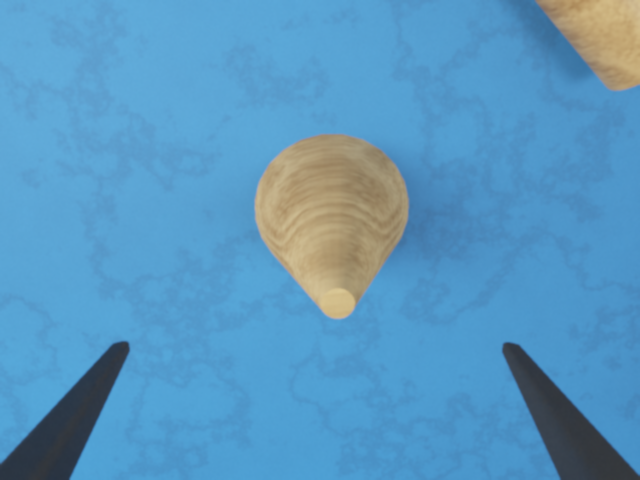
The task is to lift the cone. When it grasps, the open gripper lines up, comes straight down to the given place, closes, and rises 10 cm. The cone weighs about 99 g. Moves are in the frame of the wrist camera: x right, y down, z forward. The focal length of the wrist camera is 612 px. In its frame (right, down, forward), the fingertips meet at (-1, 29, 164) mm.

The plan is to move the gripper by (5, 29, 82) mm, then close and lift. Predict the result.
The fingers miss it, and close on air.

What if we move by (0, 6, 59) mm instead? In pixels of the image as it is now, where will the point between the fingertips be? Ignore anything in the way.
(317, 334)

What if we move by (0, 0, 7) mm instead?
(316, 343)
